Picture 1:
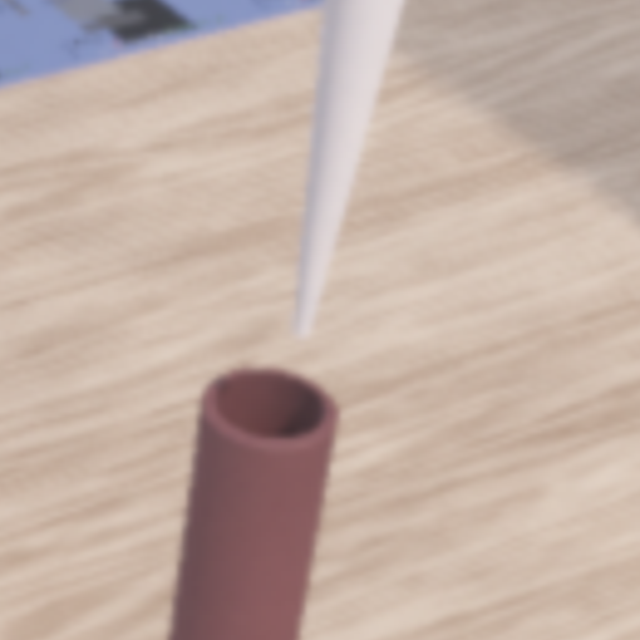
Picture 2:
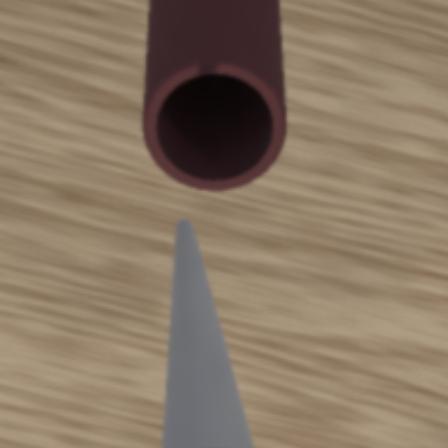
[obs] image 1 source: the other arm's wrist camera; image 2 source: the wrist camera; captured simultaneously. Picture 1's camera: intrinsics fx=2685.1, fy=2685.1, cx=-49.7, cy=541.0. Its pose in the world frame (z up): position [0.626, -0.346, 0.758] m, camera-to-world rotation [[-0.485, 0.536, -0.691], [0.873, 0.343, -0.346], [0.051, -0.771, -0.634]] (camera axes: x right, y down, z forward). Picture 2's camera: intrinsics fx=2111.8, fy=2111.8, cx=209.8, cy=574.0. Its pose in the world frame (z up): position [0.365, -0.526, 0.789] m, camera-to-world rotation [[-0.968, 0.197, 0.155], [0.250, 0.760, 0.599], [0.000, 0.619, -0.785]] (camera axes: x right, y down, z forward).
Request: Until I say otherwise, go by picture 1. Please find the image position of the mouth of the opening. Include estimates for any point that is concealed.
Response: (270, 405)

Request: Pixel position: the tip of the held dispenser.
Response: (300, 333)

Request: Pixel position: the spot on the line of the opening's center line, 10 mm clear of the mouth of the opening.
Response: (281, 332)

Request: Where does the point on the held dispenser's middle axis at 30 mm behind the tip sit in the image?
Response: (347, 82)

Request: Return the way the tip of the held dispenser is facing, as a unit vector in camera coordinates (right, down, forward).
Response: [-0.08, 0.80, 0.59]

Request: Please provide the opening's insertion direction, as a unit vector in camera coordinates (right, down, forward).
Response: [-0.05, 0.77, 0.63]

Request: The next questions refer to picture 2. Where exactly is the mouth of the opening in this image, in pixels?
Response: (214, 128)

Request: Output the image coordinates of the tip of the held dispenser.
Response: (184, 227)

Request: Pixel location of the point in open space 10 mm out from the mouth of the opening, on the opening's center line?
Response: (214, 171)

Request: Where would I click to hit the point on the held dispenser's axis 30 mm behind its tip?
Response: (200, 380)

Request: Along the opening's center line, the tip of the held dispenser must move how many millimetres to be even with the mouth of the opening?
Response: 13.8 mm

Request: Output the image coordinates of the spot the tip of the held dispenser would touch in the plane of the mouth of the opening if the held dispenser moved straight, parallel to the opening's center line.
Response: (185, 165)

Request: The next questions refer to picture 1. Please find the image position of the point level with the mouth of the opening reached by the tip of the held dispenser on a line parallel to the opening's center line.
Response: (284, 434)

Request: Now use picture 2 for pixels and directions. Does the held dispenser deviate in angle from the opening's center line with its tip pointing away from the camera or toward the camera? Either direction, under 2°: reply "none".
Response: none

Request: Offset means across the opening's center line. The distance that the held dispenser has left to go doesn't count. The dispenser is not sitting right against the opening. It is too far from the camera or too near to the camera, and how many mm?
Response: Too far from the camera, by 4.5 mm.

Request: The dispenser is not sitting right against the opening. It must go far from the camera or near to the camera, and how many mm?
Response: Near to the camera, by 4.5 mm.

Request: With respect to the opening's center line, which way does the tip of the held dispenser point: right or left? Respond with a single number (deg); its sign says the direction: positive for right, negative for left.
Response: -3

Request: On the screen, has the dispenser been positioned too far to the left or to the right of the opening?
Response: It has been positioned too far to the left.

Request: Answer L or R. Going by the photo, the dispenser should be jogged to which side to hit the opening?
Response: R
